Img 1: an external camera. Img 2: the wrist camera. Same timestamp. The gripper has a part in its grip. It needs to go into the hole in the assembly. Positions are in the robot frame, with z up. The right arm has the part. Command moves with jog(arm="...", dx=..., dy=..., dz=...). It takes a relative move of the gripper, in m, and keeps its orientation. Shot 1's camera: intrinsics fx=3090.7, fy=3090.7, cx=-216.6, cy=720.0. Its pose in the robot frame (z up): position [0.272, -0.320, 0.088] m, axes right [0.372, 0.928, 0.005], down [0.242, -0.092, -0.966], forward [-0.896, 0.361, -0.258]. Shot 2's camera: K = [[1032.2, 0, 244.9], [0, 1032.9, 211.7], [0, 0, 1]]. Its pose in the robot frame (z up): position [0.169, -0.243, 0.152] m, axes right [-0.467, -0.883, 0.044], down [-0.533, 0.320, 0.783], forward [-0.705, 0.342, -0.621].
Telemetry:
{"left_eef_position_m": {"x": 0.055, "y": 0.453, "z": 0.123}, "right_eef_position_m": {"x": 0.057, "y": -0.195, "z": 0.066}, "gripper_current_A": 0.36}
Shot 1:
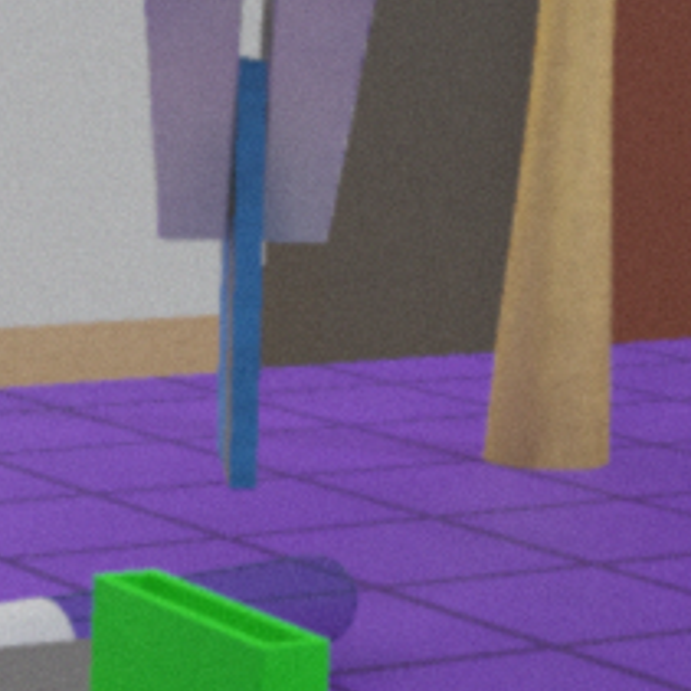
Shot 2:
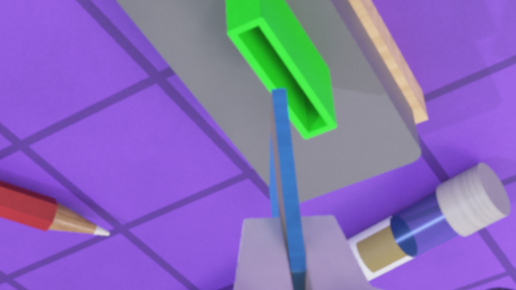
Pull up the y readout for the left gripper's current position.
0.453
